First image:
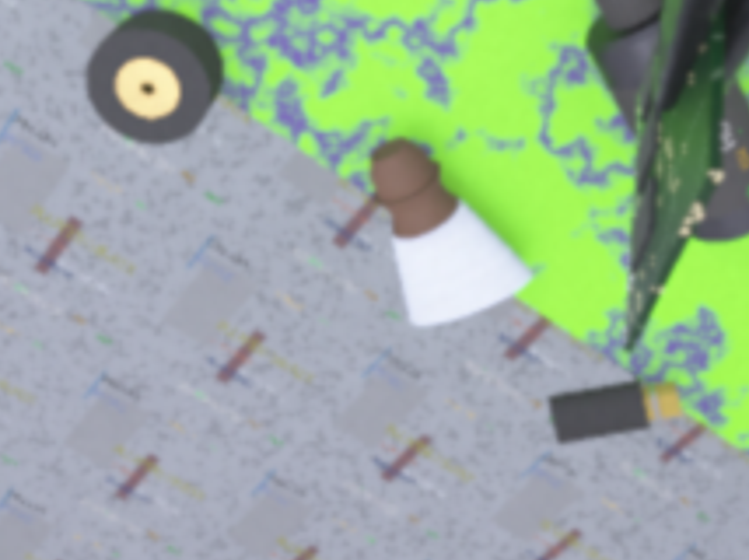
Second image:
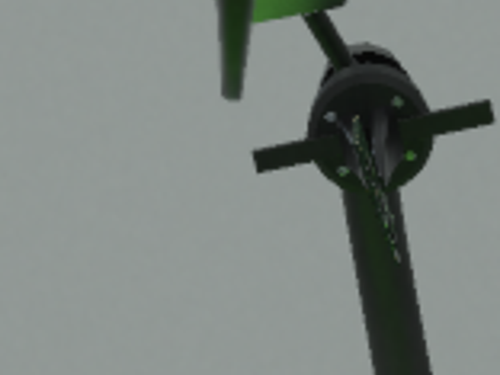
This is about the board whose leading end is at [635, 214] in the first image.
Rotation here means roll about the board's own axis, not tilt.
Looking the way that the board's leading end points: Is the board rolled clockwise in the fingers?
Yes
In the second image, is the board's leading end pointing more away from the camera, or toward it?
Toward
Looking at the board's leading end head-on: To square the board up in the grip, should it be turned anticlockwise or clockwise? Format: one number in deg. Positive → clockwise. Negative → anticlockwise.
6
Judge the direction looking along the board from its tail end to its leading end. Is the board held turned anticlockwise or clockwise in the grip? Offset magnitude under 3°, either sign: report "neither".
Clockwise
